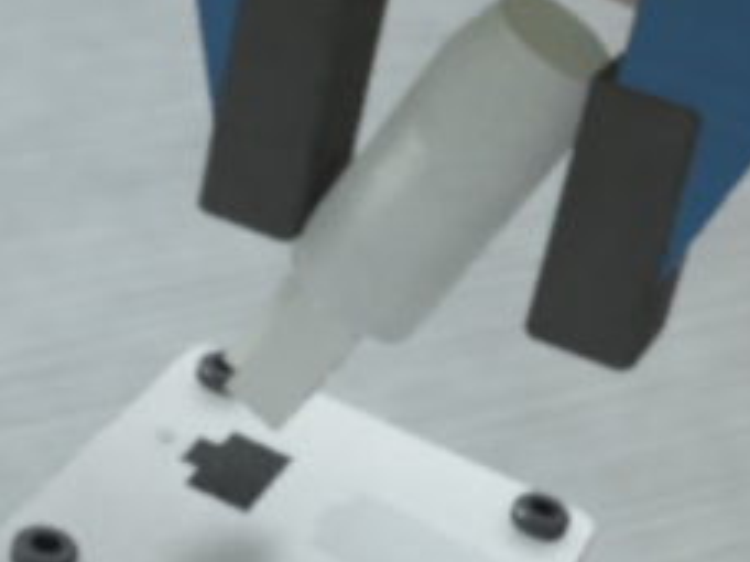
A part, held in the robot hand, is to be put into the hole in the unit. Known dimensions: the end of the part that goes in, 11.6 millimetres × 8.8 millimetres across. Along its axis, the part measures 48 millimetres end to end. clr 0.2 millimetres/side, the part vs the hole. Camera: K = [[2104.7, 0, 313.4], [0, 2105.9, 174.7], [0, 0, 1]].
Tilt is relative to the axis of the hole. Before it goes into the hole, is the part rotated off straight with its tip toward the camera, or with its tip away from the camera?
It's rotated with its tip away from the camera.
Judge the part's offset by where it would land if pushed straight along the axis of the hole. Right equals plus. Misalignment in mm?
1.1 mm
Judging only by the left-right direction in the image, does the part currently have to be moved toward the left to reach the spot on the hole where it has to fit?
Yes
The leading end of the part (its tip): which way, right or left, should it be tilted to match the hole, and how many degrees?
Right, 17.6°
